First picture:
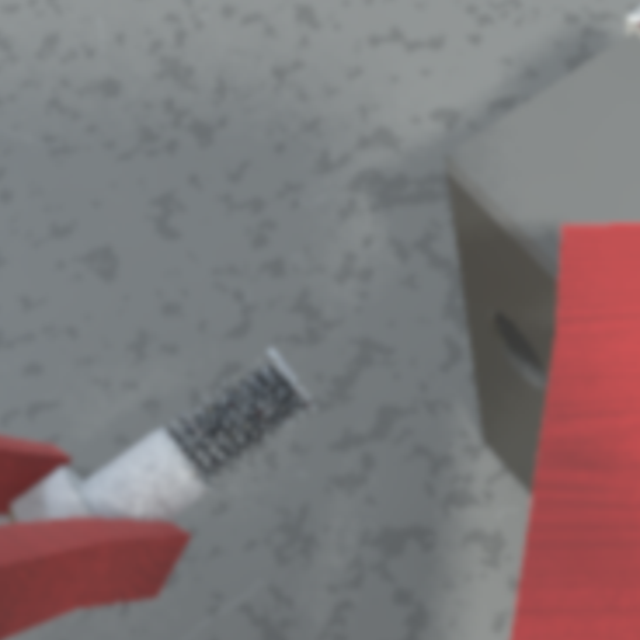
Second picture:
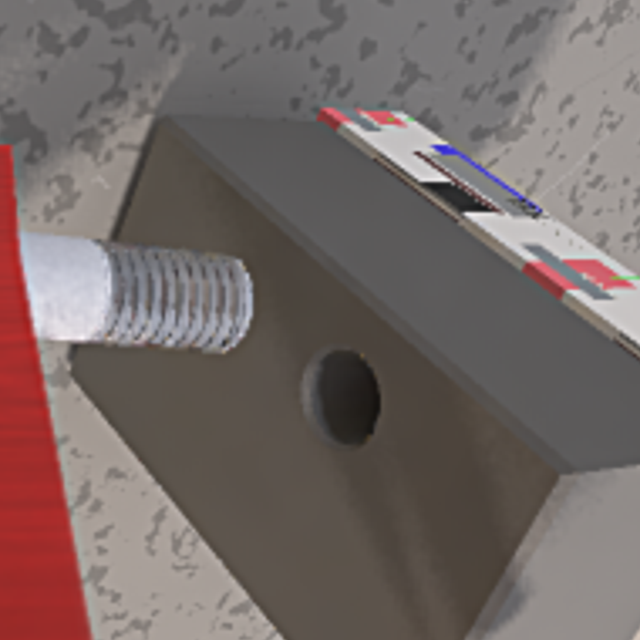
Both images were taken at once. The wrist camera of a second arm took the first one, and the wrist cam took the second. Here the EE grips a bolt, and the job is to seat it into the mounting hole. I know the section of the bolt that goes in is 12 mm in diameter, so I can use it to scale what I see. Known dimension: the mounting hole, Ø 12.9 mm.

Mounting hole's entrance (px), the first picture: (516, 349)
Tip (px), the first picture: (295, 379)
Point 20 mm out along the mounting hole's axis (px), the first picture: (411, 426)
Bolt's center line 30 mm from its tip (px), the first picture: (123, 504)
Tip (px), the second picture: (224, 303)
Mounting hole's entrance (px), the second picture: (339, 397)
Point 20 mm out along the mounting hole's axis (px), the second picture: (225, 406)
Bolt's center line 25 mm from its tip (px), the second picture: (40, 286)
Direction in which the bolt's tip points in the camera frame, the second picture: [0.90, 0.10, 0.43]
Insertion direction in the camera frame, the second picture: [0.86, 0.00, 0.50]
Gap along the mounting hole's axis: 29 mm
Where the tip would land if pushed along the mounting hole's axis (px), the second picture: (395, 298)
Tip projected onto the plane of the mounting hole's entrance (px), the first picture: (447, 273)
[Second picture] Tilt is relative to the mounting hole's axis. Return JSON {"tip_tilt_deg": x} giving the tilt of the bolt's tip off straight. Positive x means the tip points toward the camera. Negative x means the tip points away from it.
{"tip_tilt_deg": 4}
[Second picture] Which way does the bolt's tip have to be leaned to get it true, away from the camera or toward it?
Away
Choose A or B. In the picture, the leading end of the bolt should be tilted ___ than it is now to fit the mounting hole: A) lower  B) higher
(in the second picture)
B
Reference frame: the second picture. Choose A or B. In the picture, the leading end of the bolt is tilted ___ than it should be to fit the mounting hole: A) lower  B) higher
A
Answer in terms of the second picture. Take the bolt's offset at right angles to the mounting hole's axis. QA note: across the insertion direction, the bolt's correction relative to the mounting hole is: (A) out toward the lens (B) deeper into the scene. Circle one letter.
B
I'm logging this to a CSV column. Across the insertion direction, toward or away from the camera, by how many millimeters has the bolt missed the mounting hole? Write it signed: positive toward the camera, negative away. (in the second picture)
11
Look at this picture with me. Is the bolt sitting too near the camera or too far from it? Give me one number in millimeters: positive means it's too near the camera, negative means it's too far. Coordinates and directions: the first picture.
-7 mm
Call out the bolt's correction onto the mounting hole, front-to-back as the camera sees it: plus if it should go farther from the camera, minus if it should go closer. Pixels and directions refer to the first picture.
-7 mm
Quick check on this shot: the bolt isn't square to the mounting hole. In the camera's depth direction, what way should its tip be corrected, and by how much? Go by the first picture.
Away from the camera, 7°
